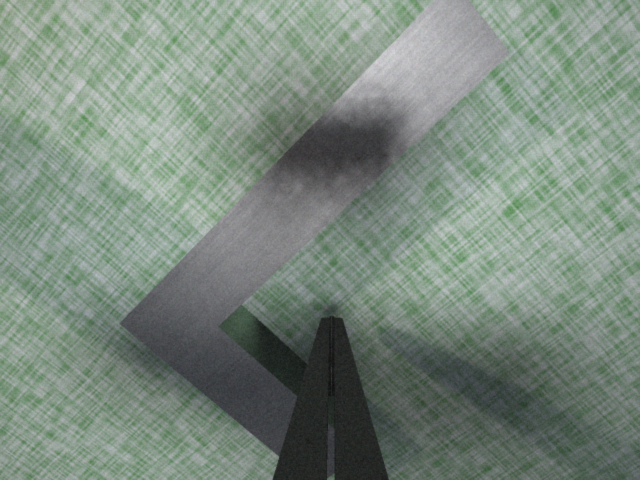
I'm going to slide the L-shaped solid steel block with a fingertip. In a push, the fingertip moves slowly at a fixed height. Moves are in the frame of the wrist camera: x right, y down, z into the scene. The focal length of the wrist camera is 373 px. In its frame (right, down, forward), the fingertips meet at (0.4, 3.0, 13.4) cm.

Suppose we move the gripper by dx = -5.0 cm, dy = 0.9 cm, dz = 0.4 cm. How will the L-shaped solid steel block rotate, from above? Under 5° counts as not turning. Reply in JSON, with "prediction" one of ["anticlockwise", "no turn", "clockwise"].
{"prediction": "clockwise"}

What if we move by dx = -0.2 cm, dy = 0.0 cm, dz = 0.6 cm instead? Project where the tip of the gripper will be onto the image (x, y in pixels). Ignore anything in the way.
(325, 320)

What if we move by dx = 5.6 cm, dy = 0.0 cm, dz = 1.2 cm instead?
(475, 316)
